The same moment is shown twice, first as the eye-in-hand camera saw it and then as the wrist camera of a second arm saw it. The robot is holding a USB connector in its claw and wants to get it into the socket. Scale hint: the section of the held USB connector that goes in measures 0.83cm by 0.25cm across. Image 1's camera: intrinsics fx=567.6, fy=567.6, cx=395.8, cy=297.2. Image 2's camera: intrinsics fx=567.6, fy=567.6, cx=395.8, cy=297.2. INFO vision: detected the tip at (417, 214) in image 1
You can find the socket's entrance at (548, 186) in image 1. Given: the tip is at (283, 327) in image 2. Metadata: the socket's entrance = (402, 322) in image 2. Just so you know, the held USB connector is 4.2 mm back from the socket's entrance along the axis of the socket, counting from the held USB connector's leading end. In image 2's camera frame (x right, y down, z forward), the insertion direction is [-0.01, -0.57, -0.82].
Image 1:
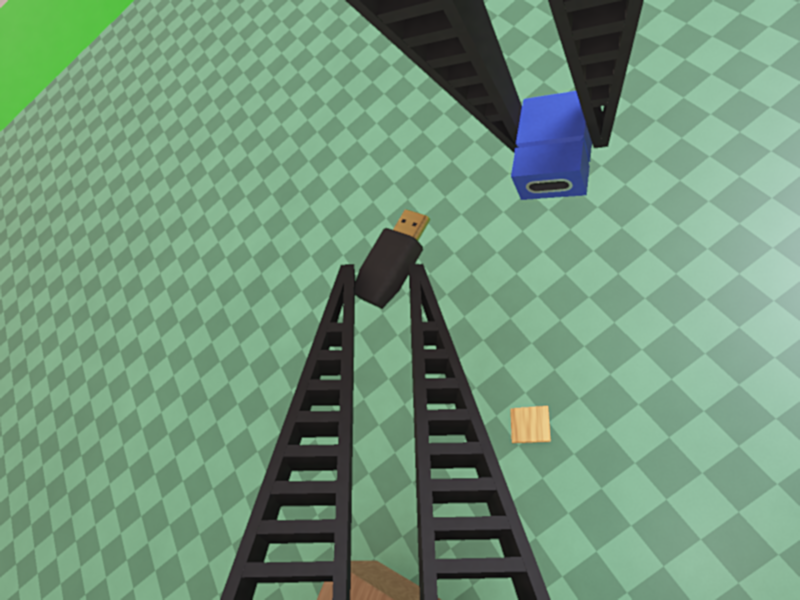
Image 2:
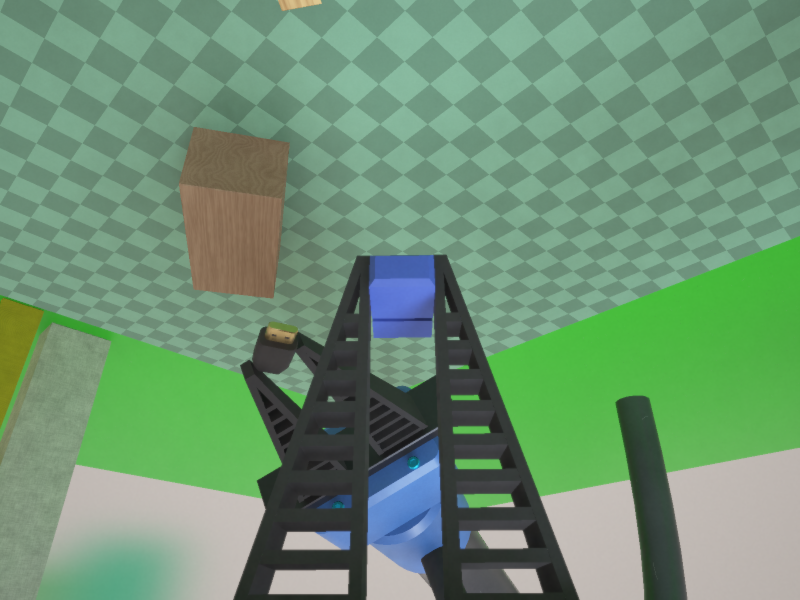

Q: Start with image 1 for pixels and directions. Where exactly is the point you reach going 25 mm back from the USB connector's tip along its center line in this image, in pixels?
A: (368, 299)

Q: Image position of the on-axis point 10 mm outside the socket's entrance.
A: (543, 224)

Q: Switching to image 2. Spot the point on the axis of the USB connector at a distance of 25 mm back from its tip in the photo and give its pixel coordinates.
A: (268, 364)

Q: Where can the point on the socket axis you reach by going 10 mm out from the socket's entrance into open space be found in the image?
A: (402, 341)

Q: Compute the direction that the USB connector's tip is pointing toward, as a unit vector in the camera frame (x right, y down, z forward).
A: [0.34, -0.51, -0.79]

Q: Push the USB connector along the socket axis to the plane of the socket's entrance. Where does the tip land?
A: (280, 318)

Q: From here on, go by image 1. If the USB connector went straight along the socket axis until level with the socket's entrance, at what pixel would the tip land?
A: (421, 200)

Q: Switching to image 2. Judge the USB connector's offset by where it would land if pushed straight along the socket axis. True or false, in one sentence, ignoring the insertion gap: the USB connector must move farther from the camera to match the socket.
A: False, it must not move farther from the camera.

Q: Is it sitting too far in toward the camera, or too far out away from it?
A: Too far out away from it

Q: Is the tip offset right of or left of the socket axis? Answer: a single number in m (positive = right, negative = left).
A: -0.0317

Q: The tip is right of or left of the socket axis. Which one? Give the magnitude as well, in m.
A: Left, 0.0317 m

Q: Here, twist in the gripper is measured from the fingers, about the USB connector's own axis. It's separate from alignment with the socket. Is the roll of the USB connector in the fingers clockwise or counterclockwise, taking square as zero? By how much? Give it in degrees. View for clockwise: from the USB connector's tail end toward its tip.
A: Counterclockwise, 34 degrees

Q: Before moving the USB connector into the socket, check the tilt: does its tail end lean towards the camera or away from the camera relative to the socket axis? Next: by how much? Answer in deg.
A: Away, 6 degrees

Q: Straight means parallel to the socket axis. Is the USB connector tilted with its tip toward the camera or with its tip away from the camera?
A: It's tilted 6° with its tip toward the camera.

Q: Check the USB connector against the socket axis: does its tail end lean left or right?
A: Left

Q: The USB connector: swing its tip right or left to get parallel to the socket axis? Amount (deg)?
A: Left, 20 degrees
